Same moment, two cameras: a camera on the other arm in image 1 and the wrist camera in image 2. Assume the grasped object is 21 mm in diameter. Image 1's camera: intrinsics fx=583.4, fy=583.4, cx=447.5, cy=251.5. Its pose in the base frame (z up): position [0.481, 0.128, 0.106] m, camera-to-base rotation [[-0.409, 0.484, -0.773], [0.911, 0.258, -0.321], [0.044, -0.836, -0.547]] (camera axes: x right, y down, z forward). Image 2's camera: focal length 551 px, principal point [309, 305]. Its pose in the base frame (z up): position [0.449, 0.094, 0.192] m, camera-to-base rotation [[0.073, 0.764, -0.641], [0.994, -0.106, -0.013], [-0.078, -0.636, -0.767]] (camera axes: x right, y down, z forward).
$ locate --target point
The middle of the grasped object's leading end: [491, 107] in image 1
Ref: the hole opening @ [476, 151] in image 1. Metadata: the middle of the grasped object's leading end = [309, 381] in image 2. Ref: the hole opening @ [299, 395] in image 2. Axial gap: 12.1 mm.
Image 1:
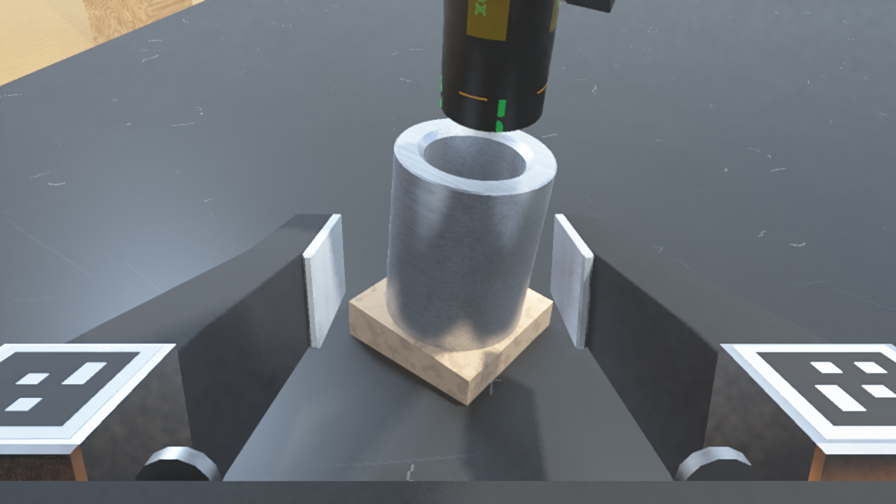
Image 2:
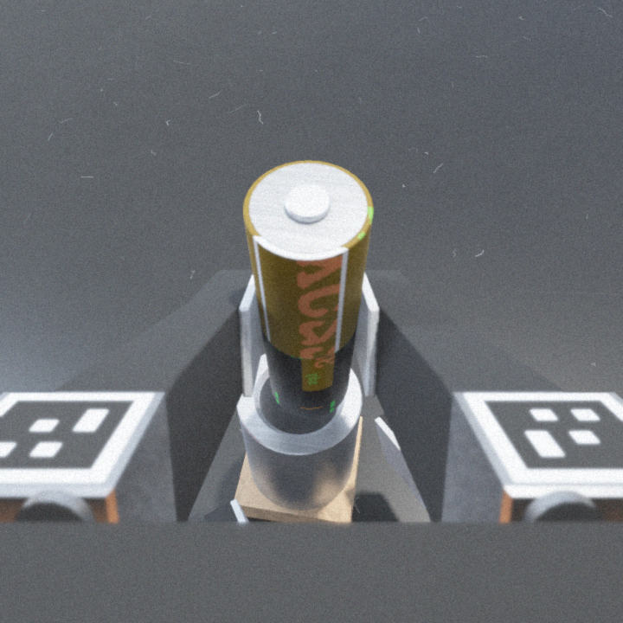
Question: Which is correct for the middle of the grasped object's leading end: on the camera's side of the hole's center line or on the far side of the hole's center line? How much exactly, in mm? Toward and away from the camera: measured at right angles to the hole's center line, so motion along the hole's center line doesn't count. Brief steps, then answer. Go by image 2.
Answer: Image 2: leading end at [309, 381], hole at [299, 395]
Image 1: leading end at [491, 107], hole at [476, 151]
Let g be the gap along the axis, d the offset away from image 2's camera, and s the offset to the right in image 2
s ≈ 2.9 mm
In image 2 it looks 3.6 mm out along the axis: 0.5 g + 0.87 d - 0.02 s = 3.6
In image 1 it looks 9.3 mm out along the axis: 0.9 g + 0.4 d - 0.16 s = 9.3
Solving: g = 12.1 mm, d = -2.7 mm
Answer: 2.7 mm to the camera's side

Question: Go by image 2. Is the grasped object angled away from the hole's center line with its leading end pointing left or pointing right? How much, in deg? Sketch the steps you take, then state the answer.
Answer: Leading end at [309, 381]
50 mm back along its center line: [308, 276]
If it were straight, that would be at [309, 249]
The difference has a component of 1.6 px left
At about 5.13 px/mm, that's 1.6 / 5.13 = 0.3 mm
Its tail end leans asin(0.3 / 50) = 0° that way
Answer: 0 deg

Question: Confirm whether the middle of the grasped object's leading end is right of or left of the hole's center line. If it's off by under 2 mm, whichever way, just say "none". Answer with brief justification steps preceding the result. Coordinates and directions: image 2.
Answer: Leading end at [309, 381], hole at [299, 395]
Gap along the axis ≈ 12.1 mm
Pushed straight in, it lands at [309, 403]
Its miss has a component of 10.1 px right
Scale that way ≈ 3.48 px/mm
Offset = 10.1 / 3.48 = 2.9 mm
Answer: right

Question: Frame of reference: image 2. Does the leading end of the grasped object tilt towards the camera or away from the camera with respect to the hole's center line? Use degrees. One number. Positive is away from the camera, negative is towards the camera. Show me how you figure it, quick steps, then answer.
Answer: If it were straight, the grasped object would be seen about 31° from end-on
It's seen about 23° from end-on
Its tail end leans 31 - 23 = 8° towards the camera, so its leading end points away from the camera
Answer: +8
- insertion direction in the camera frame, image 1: [-0.11, 0.80, 0.58]
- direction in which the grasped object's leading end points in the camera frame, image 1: [-0.04, 0.74, 0.68]
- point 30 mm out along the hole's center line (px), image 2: [297, 333]
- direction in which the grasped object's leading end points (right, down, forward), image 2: [0.00, 0.52, 0.85]
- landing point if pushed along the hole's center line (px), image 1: [482, 159]

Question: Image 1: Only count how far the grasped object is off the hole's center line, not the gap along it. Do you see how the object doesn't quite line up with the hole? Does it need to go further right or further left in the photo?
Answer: It needs to go further left.

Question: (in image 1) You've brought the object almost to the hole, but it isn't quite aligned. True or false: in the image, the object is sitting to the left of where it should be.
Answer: False
